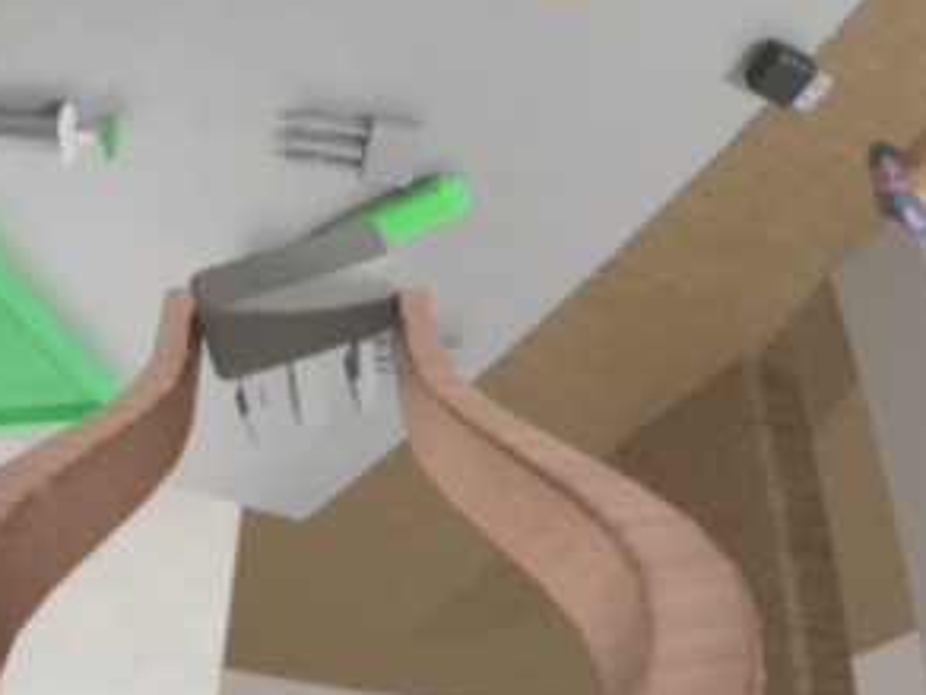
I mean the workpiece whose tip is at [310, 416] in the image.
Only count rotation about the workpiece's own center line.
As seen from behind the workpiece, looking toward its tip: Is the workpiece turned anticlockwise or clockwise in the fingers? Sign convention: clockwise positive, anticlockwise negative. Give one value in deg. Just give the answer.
-18

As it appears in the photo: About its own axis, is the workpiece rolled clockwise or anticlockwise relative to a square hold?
Anticlockwise

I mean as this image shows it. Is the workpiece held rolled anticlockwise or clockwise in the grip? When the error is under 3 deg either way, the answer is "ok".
Anticlockwise
